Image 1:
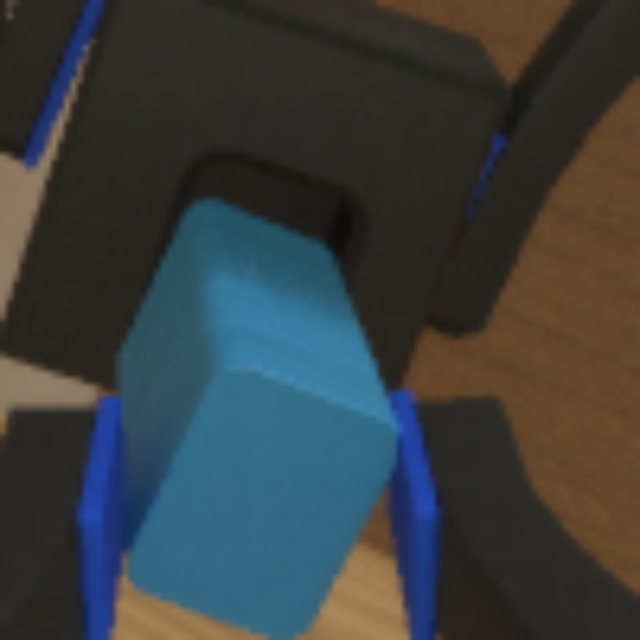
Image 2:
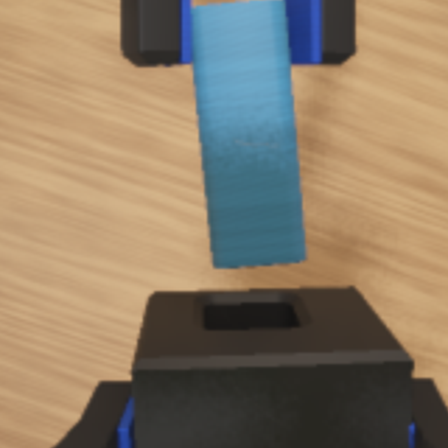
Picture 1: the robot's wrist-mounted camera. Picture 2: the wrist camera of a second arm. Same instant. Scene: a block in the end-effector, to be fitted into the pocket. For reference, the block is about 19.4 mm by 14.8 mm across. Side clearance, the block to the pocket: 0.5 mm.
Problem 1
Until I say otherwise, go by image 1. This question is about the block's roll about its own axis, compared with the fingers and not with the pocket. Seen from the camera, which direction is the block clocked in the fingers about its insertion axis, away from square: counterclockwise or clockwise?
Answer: clockwise
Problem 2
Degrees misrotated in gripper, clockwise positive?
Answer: +26°
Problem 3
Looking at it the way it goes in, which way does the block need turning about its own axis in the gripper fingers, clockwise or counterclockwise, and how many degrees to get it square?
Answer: 26° counterclockwise
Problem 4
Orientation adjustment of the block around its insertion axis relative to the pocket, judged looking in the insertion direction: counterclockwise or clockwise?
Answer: counterclockwise
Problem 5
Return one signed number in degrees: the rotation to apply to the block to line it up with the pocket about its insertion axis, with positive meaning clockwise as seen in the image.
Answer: -6
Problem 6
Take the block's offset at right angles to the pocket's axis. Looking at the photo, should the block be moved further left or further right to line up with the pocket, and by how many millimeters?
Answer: Further right, 2 mm
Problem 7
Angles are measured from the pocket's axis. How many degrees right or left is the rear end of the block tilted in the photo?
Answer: 4° right.
